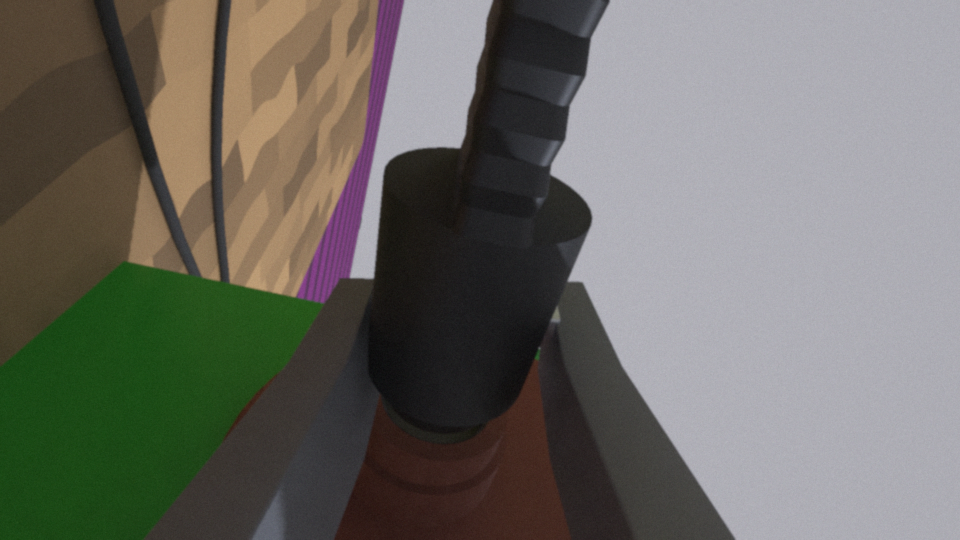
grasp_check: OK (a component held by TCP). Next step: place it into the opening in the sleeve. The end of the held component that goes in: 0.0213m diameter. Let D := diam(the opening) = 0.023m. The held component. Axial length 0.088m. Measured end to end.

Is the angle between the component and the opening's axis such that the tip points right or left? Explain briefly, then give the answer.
Tip at [439, 389]
50 mm back along its center line: [504, 132]
If it were straight, that would be at [520, 136]
The difference has a component of 15.8 px left
At about 7.39 px/mm, that's 15.8 / 7.39 = 2.1 mm
Its back end leans asin(2.1 / 50) = 2° that way, so its tip points right
So: right

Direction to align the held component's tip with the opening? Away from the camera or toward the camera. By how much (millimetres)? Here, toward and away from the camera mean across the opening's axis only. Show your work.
Tip at [439, 389], opening at [437, 396]
Gap along the axis ≈ 12.9 mm
Pushed straight in, it lands at [425, 433]
Its miss has a component of 38.8 px toward the camera
Scale that way ≈ 3.71 px/mm
Offset = 38.8 / 3.71 = 10.5 mm
So: away, 10.5 mm

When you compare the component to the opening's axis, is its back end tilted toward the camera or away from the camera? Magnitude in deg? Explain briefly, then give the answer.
If it were straight, the component would be seen about 44° from end-on
It's seen about 44° from end-on
Its back end leans 44 - 44 = 0°
So: 0°

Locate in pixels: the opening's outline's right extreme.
[487, 411]

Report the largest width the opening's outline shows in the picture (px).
105 px

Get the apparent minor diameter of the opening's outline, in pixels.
79 px

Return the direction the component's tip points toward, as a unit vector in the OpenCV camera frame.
[-0.22, 0.82, 0.53]
